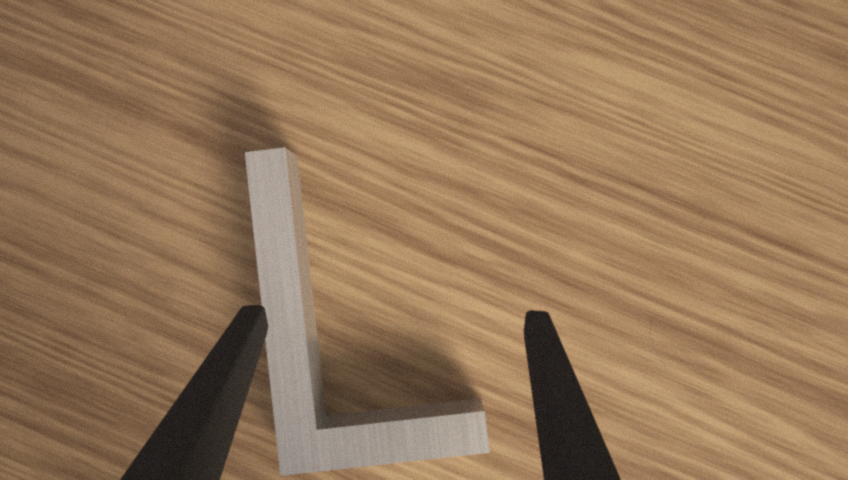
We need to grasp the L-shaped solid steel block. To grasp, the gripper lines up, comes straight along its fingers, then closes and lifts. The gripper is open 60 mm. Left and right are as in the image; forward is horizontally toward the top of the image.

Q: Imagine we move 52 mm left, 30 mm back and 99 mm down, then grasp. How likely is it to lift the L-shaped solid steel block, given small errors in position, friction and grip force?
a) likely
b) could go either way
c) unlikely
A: b
